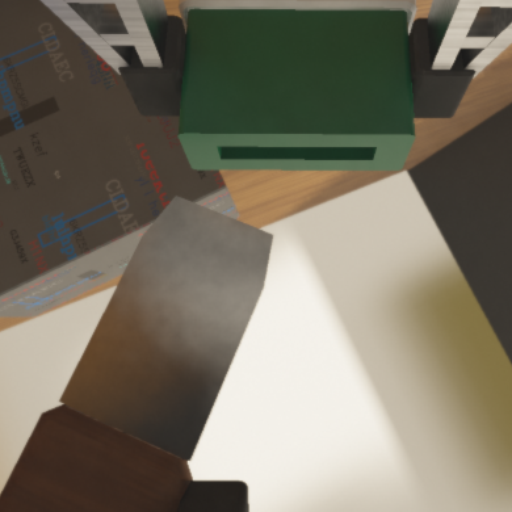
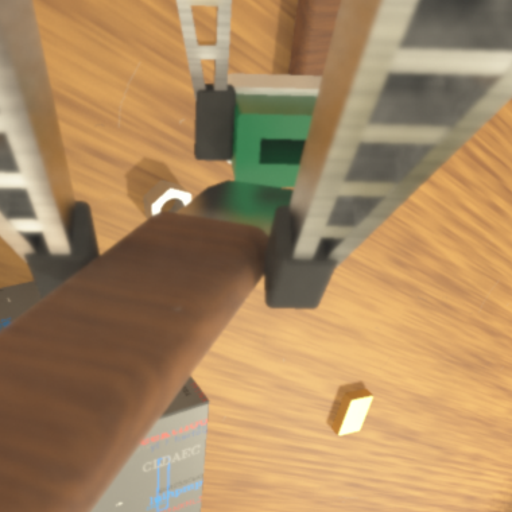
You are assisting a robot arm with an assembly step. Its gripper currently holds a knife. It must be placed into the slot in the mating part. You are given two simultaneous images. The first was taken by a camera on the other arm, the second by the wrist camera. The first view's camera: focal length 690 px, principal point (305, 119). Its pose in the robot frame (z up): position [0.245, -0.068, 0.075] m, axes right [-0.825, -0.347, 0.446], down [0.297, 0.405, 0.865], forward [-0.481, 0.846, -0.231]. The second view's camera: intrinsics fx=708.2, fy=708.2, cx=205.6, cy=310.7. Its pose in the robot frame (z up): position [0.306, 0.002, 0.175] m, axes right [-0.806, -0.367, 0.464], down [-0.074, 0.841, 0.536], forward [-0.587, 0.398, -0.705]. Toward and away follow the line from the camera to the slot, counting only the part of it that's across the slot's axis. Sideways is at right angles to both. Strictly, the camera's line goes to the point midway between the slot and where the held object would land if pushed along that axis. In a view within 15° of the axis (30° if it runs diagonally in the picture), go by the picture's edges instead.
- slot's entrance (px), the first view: (296, 153)
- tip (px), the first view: (224, 215)
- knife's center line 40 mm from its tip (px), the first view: (103, 476)
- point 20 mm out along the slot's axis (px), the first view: (296, 282)
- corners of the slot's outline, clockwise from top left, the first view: (216, 146), (377, 147), (373, 160), (220, 159)
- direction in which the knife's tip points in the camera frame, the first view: [0.37, -0.85, 0.38]
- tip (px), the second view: (265, 187)
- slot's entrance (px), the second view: (314, 152)
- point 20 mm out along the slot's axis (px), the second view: (329, 180)
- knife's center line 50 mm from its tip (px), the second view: (176, 275)
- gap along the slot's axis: 9 mm
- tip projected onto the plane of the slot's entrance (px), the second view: (261, 175)
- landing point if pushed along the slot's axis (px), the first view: (227, 164)
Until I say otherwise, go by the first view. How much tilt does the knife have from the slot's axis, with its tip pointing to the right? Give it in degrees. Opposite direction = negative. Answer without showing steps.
22
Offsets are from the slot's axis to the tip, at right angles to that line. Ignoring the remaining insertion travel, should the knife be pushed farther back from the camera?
No.
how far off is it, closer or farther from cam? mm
farther, 6 mm
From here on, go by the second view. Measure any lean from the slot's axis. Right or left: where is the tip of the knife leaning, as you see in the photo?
right
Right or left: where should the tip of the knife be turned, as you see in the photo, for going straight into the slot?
left
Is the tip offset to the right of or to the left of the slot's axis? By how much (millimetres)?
left, 13 mm
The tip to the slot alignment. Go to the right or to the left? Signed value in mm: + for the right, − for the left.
13
